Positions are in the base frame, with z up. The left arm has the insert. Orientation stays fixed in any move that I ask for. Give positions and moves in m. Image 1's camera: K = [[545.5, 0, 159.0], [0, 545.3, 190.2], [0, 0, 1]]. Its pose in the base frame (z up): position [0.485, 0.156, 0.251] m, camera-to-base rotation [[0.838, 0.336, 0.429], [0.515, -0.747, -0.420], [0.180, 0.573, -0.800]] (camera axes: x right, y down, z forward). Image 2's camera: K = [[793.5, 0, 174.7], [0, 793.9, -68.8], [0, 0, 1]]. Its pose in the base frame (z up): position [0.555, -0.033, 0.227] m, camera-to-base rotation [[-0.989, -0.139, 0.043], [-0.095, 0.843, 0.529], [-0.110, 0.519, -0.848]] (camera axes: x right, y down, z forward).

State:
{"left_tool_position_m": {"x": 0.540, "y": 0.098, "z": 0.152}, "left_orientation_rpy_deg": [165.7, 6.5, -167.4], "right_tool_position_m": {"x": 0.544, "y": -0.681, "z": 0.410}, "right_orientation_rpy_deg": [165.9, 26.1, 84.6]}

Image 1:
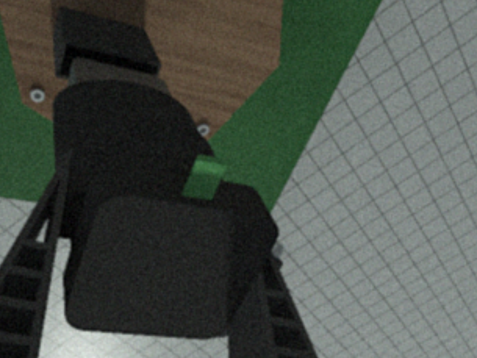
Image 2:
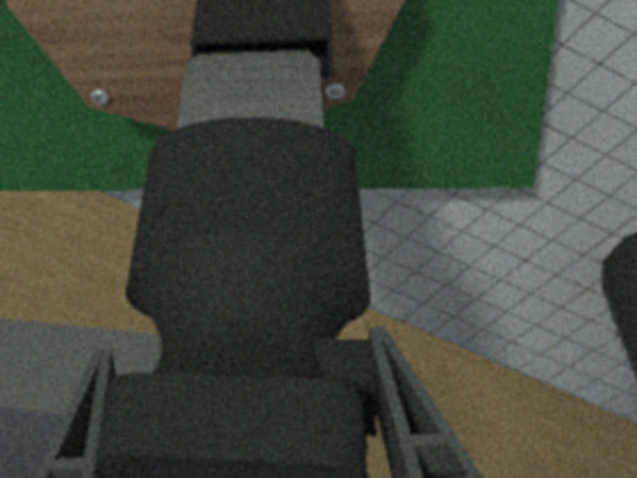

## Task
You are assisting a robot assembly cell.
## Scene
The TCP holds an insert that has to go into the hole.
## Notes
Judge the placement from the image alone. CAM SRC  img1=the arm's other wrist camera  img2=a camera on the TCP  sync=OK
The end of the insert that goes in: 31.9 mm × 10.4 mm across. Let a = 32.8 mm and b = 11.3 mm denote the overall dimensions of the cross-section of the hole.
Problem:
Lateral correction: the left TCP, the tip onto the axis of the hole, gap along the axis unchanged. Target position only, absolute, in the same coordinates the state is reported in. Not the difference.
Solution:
{"x": 0.538, "y": 0.099, "z": 0.152}

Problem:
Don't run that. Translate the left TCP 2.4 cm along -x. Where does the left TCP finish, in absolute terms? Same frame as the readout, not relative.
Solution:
{"x": 0.516, "y": 0.098, "z": 0.152}
